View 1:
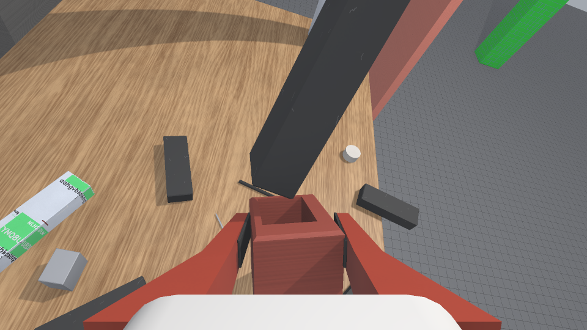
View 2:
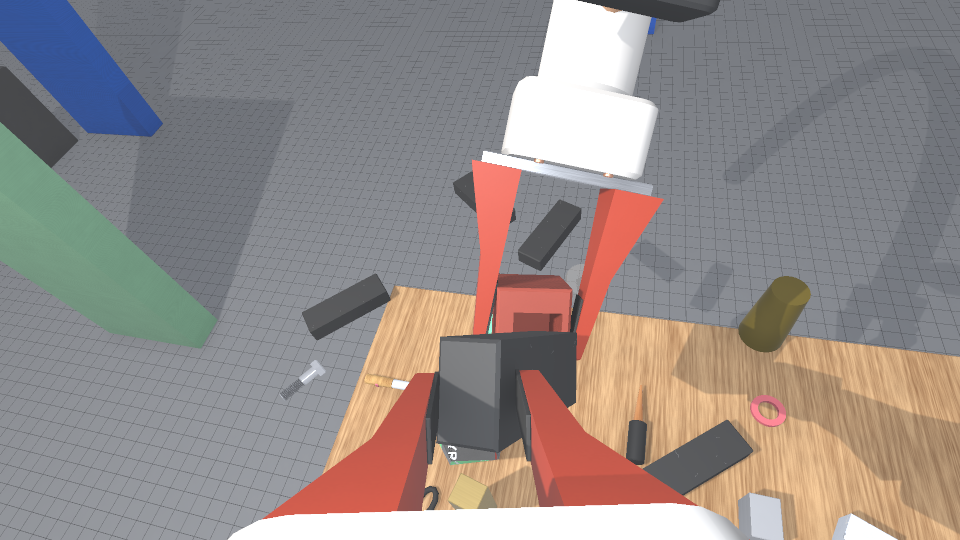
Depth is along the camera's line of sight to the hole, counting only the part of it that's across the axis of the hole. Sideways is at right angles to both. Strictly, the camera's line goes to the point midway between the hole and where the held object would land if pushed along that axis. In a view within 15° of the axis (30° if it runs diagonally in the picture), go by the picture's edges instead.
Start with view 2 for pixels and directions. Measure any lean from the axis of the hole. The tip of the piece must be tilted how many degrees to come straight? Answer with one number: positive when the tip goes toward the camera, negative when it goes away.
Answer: +24.1°
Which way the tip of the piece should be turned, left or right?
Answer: It should be turned to the left.
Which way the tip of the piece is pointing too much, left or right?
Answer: It points too much to the right.
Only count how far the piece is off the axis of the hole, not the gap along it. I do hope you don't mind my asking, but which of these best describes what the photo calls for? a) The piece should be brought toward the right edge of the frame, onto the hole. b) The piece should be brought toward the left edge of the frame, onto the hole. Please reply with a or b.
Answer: b
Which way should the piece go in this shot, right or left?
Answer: It should go left.
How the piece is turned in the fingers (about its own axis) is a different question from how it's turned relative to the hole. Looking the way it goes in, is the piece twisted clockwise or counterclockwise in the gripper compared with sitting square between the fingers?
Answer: It's twisted clockwise in the gripper.
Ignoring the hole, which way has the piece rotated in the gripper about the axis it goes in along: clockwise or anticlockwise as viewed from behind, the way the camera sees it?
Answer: clockwise
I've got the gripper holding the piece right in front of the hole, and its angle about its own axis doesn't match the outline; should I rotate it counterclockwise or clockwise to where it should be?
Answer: Rotate it 3.2° clockwise.
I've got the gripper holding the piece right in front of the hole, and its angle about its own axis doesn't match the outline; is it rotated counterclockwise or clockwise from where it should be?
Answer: It's rotated 3.2° counterclockwise from where it should be.
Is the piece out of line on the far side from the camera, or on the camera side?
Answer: On the far side from the camera, 6.2 mm.
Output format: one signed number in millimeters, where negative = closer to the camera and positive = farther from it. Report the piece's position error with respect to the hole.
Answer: 6.2
